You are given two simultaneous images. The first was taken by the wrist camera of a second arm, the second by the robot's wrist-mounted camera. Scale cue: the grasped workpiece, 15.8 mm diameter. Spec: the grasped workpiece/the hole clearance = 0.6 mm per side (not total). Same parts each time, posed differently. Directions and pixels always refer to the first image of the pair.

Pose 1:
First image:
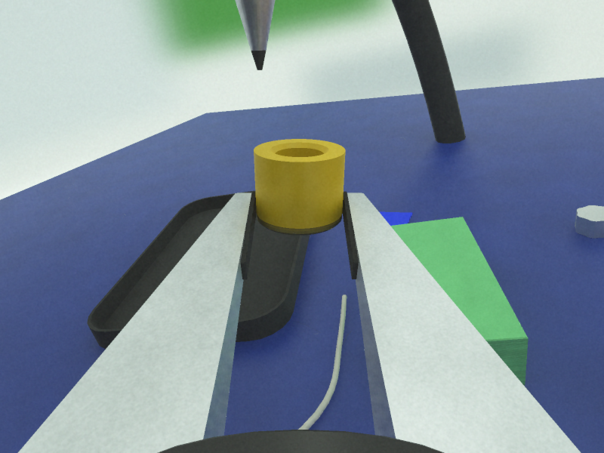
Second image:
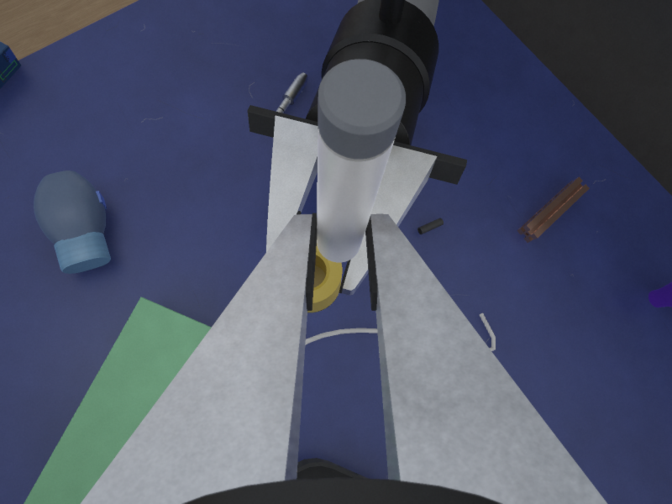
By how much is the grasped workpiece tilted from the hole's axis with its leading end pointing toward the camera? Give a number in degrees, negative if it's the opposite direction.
0
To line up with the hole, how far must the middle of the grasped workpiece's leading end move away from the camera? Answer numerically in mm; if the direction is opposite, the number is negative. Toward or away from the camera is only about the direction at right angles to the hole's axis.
1
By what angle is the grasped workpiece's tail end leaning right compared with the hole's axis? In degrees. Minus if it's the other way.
-2
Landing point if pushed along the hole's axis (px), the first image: [262, 150]

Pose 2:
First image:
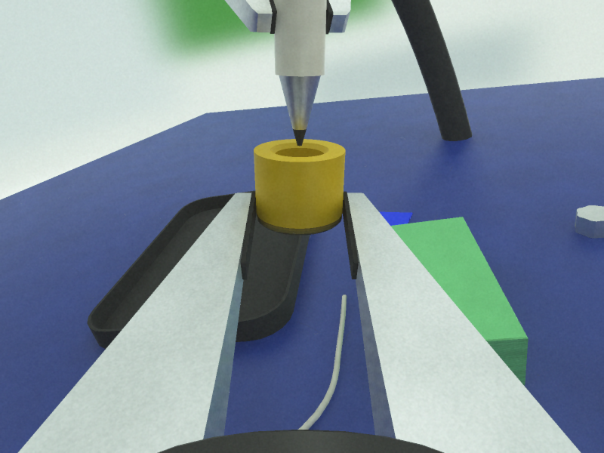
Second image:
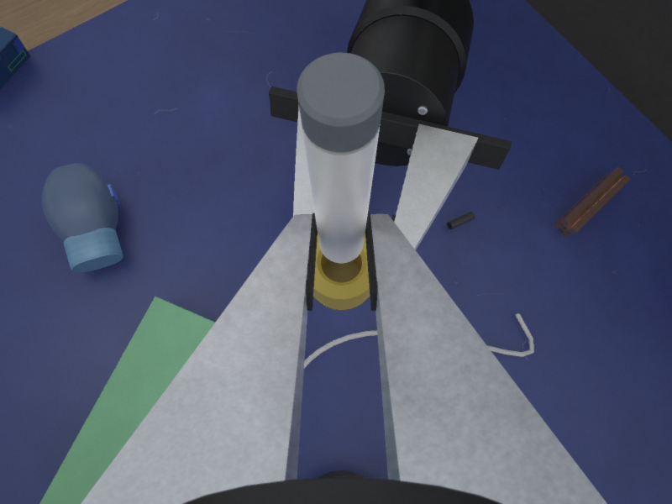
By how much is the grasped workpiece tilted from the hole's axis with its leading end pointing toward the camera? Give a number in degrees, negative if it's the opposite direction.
0
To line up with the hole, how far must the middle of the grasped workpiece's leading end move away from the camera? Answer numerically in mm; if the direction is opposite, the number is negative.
0
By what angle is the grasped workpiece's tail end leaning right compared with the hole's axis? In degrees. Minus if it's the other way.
0
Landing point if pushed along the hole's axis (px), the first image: [299, 149]
